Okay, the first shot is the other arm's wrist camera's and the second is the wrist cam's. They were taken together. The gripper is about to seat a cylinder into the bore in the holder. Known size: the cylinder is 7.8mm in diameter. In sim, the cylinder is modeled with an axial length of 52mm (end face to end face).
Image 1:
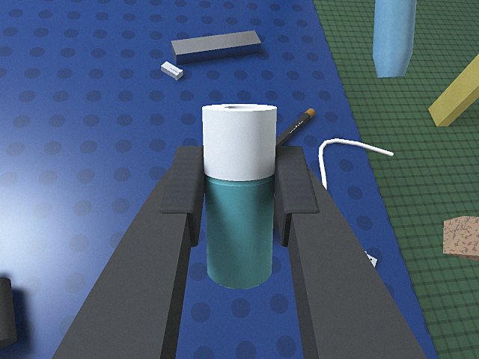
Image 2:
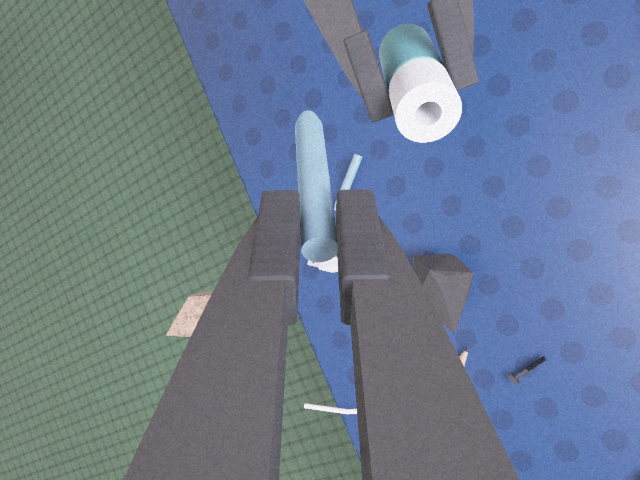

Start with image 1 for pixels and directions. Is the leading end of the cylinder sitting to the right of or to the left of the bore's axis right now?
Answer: Right

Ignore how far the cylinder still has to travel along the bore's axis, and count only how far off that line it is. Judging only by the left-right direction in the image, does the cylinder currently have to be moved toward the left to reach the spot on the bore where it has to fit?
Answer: Yes

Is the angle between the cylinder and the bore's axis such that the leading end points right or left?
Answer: Right

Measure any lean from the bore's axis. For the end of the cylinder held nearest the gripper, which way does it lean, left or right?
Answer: left

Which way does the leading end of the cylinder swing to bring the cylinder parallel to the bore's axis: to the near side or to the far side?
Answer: Far side

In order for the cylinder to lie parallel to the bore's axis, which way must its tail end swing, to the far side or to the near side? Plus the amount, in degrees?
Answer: Near side, 3°

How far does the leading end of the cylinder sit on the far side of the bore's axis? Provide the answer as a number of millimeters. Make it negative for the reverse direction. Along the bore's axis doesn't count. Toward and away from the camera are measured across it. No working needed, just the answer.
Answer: -10.7

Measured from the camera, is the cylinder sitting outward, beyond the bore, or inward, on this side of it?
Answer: Inward
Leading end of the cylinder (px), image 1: x=390, y=77
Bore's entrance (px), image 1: x=239, y=107
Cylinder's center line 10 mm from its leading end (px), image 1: x=393, y=27
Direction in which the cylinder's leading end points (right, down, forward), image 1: [0.04, 0.97, 0.24]
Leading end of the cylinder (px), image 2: x=307, y=118
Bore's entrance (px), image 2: x=428, y=113
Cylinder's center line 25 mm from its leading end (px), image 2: x=312, y=171
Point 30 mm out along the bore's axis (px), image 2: x=449, y=170
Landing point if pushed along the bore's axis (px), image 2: x=308, y=105
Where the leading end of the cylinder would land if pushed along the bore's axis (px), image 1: x=386, y=114

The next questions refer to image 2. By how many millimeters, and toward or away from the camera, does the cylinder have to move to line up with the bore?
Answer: 11.3 mm away from the camera.

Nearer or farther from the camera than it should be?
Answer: nearer
